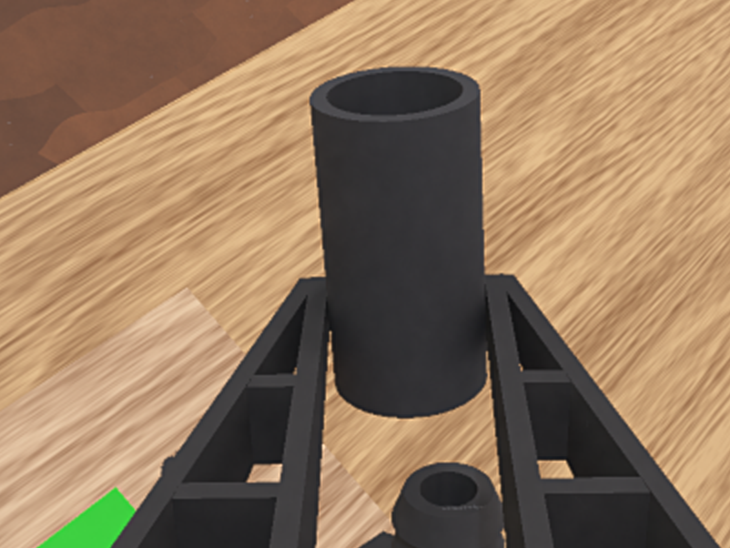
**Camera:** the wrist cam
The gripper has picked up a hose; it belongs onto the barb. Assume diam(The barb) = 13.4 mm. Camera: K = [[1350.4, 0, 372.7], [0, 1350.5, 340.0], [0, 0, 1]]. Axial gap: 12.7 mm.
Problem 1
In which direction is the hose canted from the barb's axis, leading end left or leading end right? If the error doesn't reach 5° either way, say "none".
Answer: none
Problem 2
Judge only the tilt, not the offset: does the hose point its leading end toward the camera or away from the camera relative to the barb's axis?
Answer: toward
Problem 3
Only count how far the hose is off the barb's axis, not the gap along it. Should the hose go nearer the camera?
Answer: Yes
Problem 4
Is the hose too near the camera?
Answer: No
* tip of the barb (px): x=448, y=488
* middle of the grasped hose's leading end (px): x=410, y=379
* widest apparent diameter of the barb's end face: 91 px
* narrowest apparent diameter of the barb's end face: 55 px
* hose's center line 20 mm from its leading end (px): x=401, y=215
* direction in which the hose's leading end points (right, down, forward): [0.06, 0.88, 0.48]
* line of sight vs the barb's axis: 53°
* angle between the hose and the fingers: 92°
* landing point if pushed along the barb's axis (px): x=412, y=470
